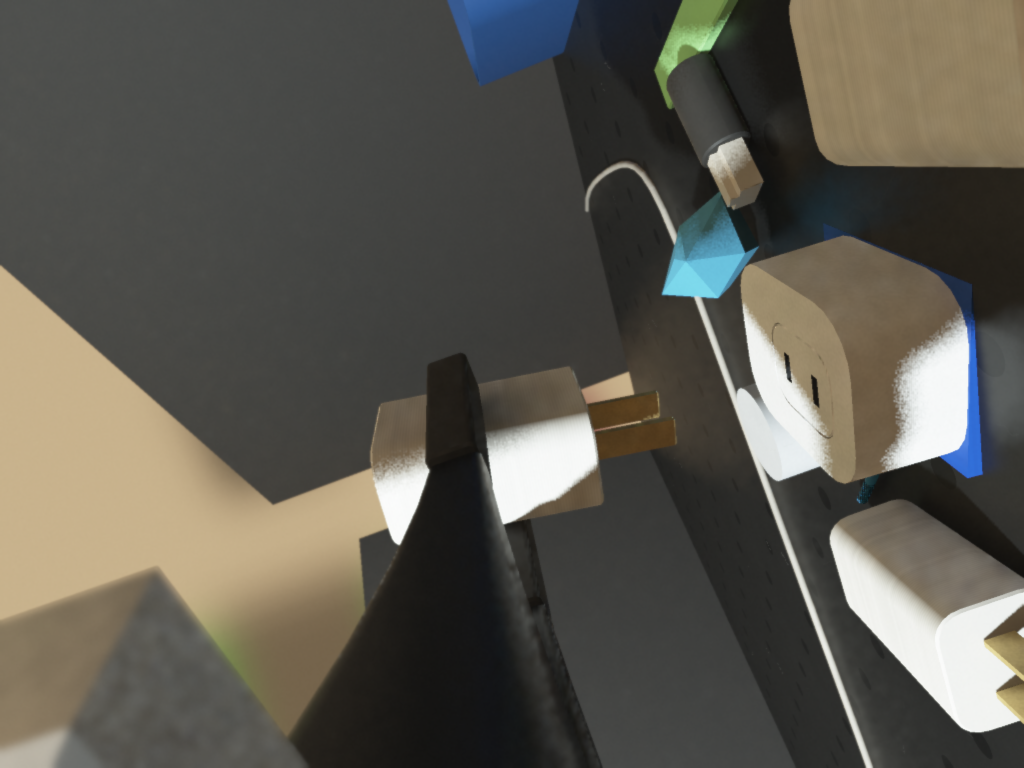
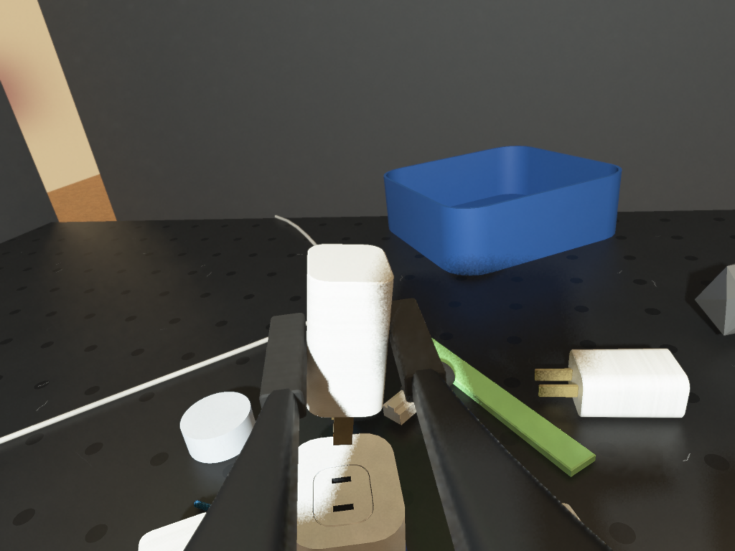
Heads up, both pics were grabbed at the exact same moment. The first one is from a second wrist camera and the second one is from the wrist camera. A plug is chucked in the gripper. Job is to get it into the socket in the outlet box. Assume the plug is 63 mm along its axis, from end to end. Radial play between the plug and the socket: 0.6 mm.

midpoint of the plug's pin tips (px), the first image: (666, 416)

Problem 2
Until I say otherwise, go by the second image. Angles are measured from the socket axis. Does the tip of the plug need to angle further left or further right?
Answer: Further right

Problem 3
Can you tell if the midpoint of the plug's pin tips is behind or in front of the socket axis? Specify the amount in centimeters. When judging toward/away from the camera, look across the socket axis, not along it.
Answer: 0.16 cm in front

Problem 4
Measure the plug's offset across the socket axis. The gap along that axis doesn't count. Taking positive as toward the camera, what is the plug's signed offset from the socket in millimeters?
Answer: +1.6 mm
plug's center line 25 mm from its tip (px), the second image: (344, 370)
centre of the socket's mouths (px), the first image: (801, 379)
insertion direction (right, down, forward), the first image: [0.96, -0.29, -0.03]

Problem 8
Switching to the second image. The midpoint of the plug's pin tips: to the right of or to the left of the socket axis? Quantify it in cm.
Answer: 0.18 cm right

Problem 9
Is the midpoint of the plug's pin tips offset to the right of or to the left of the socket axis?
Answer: right
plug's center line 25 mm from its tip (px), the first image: (556, 438)

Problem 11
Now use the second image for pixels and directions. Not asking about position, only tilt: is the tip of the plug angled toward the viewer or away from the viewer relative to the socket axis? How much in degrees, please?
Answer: 1 deg toward
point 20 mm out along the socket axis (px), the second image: (338, 453)
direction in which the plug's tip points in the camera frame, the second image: [-0.06, 0.91, 0.40]
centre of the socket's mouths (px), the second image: (342, 493)
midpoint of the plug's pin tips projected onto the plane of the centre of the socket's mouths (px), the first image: (803, 375)
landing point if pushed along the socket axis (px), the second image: (347, 496)
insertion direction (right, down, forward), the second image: [0.05, 0.90, 0.43]
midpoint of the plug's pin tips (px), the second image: (341, 431)
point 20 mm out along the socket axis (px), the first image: (714, 405)

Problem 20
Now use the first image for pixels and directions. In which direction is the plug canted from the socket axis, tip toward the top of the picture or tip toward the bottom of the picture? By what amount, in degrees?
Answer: 6 deg down

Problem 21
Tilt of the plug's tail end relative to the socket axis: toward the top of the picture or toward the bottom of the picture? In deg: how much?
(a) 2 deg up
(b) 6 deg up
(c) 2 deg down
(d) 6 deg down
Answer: b
